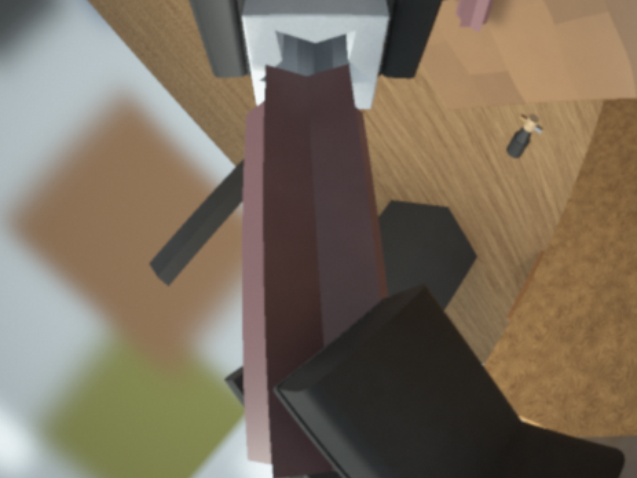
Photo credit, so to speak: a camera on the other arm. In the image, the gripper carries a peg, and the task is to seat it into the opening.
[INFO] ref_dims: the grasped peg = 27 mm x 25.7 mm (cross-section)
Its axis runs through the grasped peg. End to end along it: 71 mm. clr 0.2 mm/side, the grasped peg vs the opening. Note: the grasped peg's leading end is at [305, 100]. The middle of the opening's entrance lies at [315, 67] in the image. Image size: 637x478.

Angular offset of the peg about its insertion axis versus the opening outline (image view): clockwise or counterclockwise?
clockwise

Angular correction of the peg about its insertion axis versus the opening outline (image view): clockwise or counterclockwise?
counterclockwise

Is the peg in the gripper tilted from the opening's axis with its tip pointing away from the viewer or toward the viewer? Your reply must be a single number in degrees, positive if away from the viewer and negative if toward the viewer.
1

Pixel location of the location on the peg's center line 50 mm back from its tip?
[319, 336]

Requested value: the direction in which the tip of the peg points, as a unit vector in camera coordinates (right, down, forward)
[-0.06, -0.90, 0.43]

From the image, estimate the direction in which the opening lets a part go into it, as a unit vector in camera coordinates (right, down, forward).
[-0.01, -0.91, 0.41]

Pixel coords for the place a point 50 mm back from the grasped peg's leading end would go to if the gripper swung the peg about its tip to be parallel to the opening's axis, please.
[304, 337]

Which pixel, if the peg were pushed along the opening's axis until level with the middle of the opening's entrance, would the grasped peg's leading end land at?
[306, 68]
